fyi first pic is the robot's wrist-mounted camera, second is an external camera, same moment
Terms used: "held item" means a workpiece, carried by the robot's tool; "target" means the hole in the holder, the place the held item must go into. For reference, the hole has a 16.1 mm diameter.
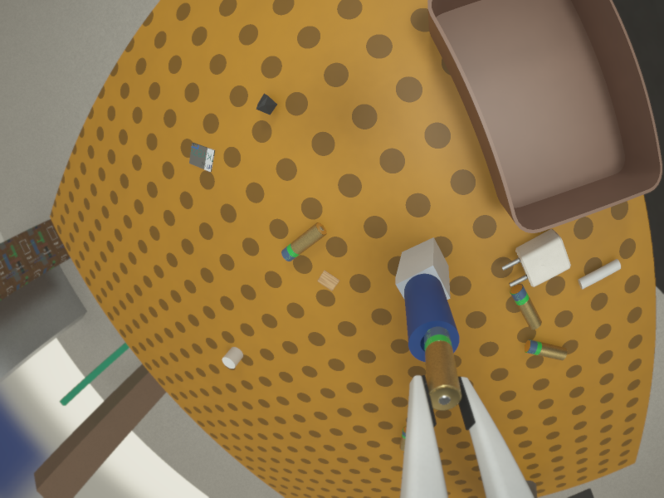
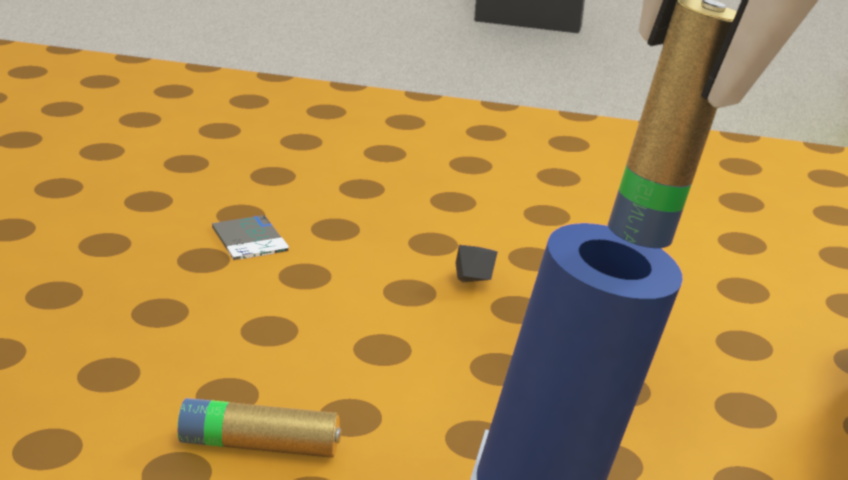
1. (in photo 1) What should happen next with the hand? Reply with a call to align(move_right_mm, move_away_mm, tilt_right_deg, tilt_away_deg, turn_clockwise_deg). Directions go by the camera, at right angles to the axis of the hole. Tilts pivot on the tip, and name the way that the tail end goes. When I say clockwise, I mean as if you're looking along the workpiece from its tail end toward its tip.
align(-2.1, 6.4, 2, 5, 0)
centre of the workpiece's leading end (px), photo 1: [436, 337]
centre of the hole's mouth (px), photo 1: [434, 342]
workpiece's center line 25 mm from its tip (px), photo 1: [440, 364]
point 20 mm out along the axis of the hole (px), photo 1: [438, 365]
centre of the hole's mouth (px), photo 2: [615, 259]
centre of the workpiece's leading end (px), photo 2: [639, 234]
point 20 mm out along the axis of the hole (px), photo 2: [643, 177]
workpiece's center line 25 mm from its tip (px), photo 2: [674, 126]
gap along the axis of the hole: 0.4 cm
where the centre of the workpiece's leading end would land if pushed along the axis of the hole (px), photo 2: [633, 251]
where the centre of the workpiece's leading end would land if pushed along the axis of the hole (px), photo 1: [435, 333]

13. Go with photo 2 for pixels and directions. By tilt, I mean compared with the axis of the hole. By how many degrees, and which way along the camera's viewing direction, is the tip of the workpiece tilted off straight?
5° toward the camera

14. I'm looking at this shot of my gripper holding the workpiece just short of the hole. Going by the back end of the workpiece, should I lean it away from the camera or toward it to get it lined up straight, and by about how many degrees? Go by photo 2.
Toward the camera, 5°
